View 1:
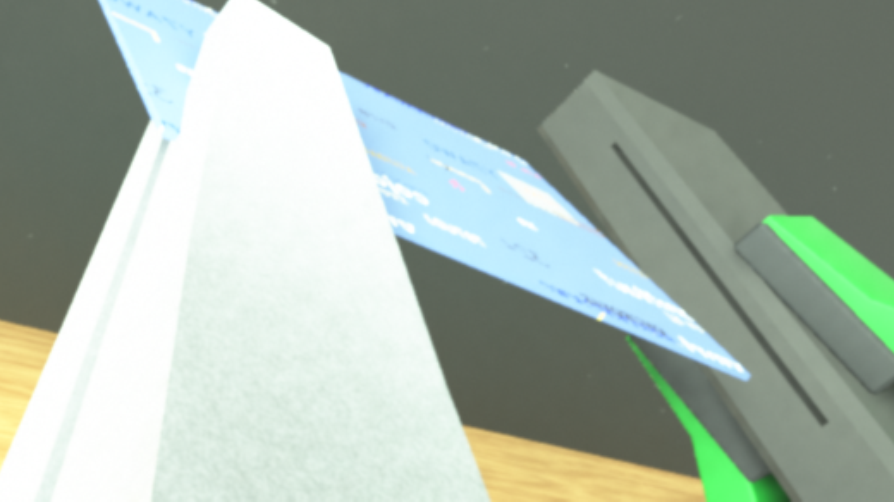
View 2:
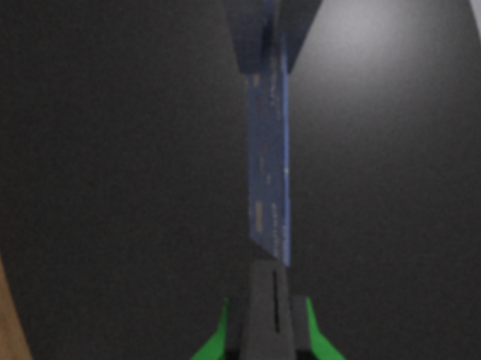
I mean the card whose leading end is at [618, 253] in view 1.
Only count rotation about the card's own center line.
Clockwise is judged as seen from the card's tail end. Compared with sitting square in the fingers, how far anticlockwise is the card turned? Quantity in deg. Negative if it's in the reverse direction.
11
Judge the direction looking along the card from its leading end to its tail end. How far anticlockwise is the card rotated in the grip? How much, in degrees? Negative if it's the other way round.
-11
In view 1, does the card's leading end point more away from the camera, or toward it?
away
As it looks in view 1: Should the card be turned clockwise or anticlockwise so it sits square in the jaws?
clockwise
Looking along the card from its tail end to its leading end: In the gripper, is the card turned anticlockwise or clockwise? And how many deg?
anticlockwise, 11°
